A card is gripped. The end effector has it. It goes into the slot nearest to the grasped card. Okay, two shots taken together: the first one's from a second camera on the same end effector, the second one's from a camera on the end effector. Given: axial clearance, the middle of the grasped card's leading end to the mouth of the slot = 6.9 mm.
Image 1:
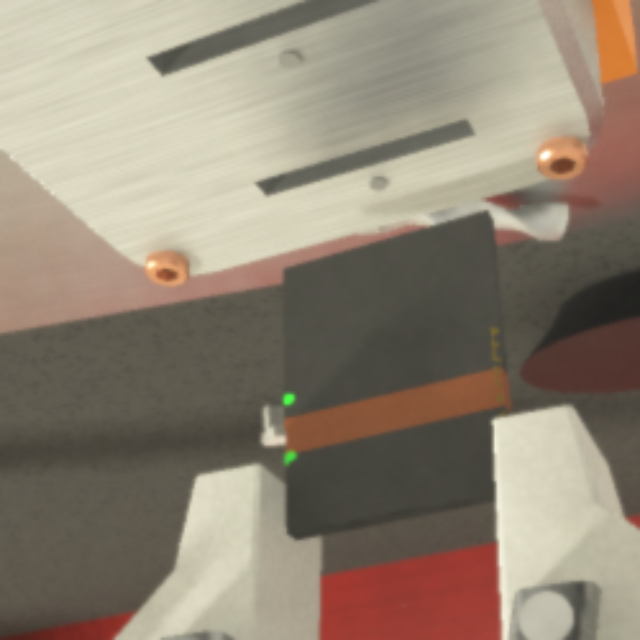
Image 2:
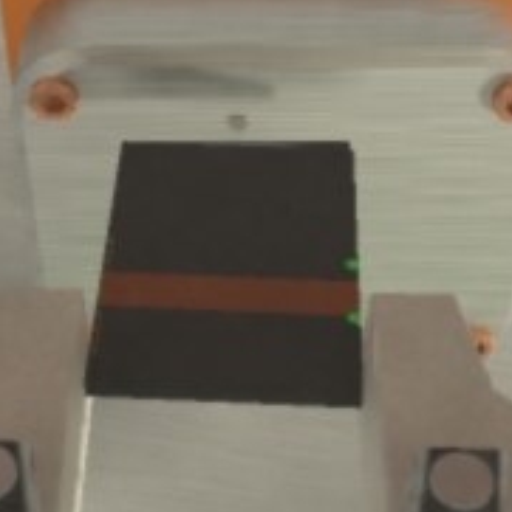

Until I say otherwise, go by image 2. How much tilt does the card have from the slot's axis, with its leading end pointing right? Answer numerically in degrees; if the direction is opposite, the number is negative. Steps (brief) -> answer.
Leading end at (237, 151)
30 mm back along its center line: (224, 378)
If it were straight, that would be at (235, 379)
The difference has a component of 11.8 px left
At about 11.5 px/mm, that's 11.8 / 11.5 = 1.0 mm
Its rear end leans asin(1.0 / 30) = 2° that way, so its leading end points right
Answer: 2
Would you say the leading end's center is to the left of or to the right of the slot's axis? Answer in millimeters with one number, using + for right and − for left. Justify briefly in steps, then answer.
Leading end at (237, 151), slot at (238, 150)
Gap along the axis ≈ 6.9 mm
Pushed straight in, it lands at (237, 109)
Its miss has a component of 0.6 px left
Scale that way ≈ 9.18 px/mm
Offset = 0.6 / 9.18 = 0.1 mm
Answer: -0.1
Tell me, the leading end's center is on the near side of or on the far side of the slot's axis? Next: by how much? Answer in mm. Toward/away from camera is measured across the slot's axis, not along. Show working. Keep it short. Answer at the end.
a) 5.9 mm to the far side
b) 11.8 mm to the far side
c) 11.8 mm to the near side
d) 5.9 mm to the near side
Image 2: leading end at (237, 151), slot at (238, 150)
Image 1: leading end at (385, 243), slot at (362, 159)
Let g be the gap along the axis, d the offset away from image 2's camera, and s the offset to the right in image 2
s ≈ -0.1 mm
In image 2 it looks 0.1 mm out along the axis: 0.66 g + 0.75 d = 0.1
In image 1 it looks 8.7 mm out along the axis: 0.79 g - 0.56 d + 0.26 s = 8.7
Solving: g = 6.9 mm, d = -5.9 mm
Answer: d
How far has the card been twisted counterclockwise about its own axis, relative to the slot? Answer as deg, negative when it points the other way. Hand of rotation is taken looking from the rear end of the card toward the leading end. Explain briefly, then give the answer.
Across its leading end, its midline runs from (122, 147) to (353, 156)
Matched to the slot, that would run from (122, 148) to (353, 154)
So it's rolled about 1° clockwise
Answer: -1
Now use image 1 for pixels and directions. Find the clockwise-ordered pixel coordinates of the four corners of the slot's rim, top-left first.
(254, 182), (466, 118), (476, 135), (266, 196)
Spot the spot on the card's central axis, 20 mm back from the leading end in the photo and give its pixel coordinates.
(393, 408)
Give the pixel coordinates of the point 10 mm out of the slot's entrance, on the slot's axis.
(362, 239)
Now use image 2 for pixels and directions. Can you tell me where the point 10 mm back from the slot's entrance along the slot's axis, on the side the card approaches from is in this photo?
(237, 213)
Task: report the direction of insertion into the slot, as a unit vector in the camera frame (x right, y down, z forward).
[0.02, -0.67, 0.74]
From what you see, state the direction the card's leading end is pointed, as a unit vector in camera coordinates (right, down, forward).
[0.05, -0.67, 0.74]
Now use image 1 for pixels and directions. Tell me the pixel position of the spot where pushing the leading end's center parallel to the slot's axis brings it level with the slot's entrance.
(385, 190)
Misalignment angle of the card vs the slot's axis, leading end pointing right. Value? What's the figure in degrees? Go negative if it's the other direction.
-2
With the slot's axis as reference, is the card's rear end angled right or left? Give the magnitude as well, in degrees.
2° right
